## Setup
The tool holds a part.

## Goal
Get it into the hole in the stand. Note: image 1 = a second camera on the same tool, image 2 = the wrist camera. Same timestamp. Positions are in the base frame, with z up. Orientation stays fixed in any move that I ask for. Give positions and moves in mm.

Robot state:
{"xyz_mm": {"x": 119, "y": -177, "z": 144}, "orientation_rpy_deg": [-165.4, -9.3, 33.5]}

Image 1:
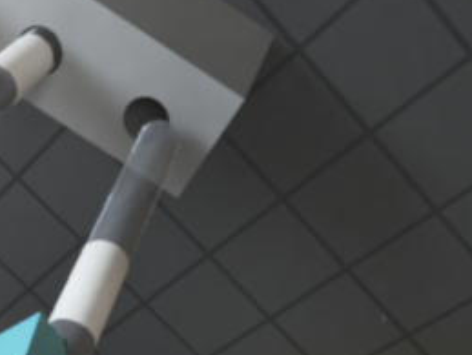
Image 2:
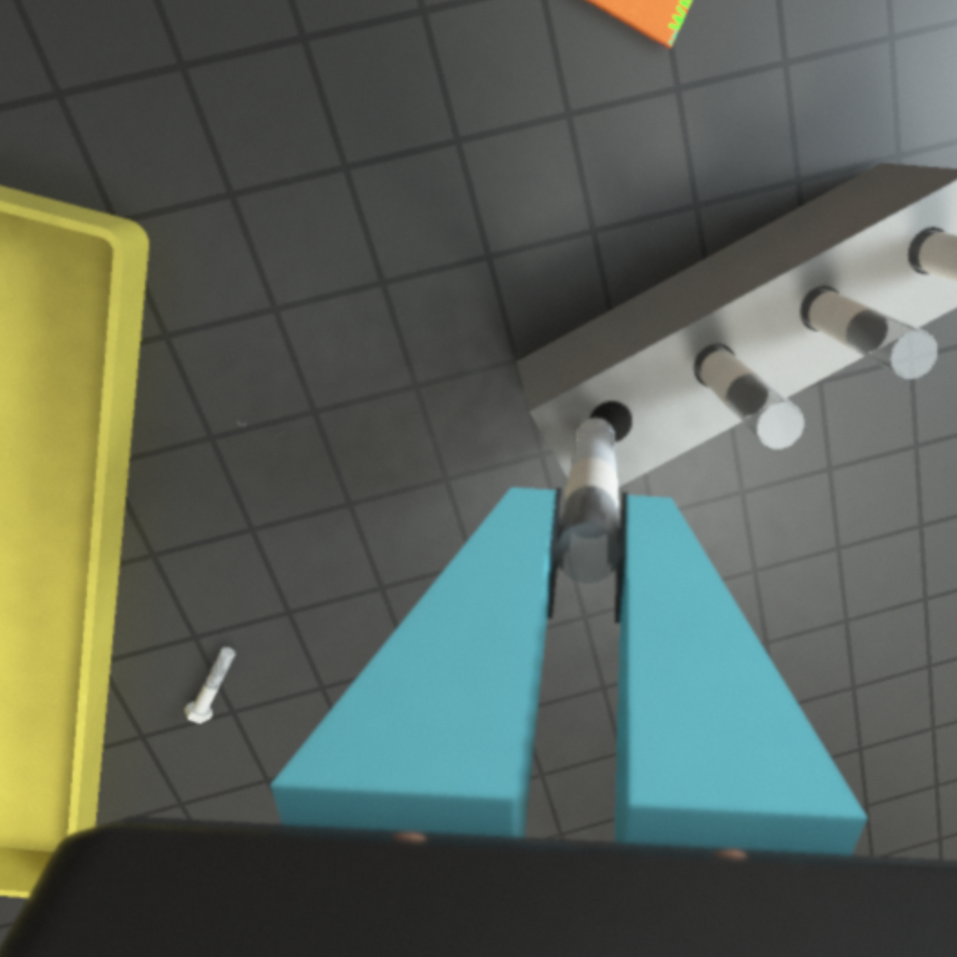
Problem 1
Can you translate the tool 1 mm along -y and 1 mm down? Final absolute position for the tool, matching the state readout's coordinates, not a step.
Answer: {"x": 119, "y": -178, "z": 143}
